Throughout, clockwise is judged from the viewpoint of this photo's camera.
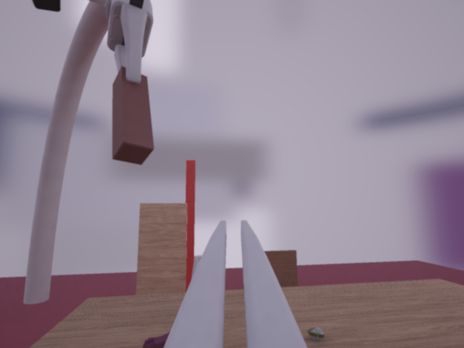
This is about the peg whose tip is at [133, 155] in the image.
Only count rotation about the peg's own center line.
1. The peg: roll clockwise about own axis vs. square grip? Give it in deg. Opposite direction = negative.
11.2
